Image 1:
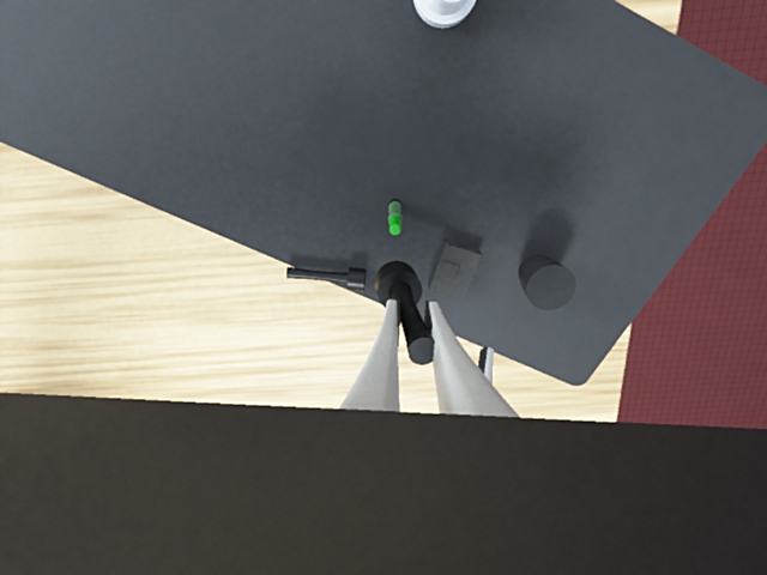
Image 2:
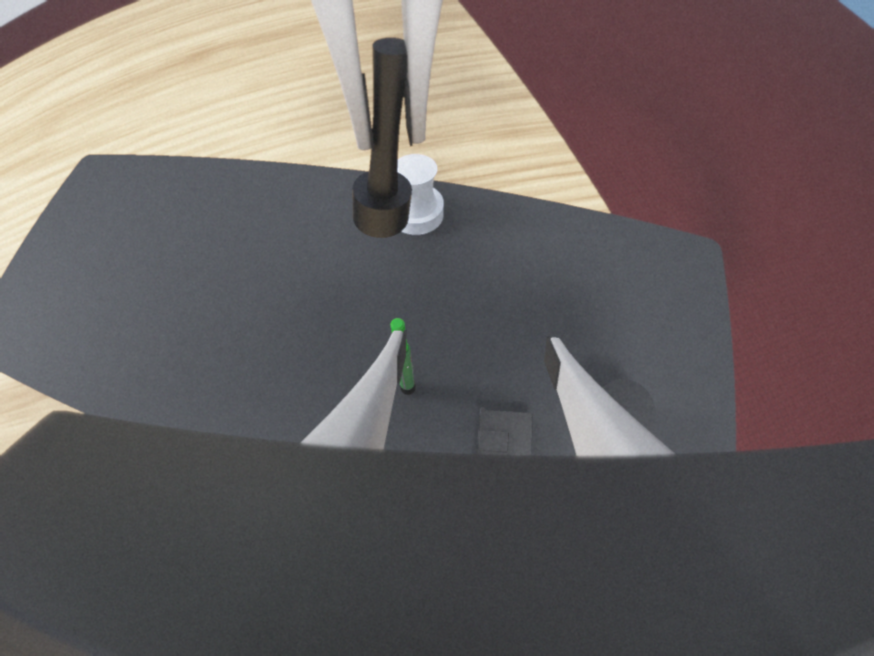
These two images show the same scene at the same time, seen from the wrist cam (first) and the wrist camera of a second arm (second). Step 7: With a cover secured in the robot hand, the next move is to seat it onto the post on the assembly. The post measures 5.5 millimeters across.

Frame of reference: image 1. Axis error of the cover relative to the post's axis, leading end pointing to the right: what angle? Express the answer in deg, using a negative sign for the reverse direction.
-7.5
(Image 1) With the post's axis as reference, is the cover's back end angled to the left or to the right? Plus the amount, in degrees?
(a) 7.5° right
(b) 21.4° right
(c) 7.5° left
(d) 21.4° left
a
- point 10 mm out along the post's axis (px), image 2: (395, 310)
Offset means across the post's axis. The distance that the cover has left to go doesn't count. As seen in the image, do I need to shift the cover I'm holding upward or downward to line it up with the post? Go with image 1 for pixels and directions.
upward
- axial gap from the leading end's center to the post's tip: 65.7 mm
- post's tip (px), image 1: (395, 229)
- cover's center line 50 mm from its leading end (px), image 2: (391, 55)
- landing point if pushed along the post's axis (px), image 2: (398, 330)
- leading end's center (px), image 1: (395, 280)
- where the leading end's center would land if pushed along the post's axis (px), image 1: (395, 236)
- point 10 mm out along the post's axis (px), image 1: (395, 234)
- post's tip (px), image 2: (397, 323)
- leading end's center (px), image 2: (380, 217)
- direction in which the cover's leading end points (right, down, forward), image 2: [-0.13, 0.48, 0.86]
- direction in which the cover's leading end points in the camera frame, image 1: [-0.10, -0.38, 0.92]
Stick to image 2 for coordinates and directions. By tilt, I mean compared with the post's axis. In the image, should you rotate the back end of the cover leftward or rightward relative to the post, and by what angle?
Leftward, 7.5°
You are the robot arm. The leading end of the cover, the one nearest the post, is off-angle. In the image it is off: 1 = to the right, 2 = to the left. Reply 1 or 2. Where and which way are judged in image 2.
2
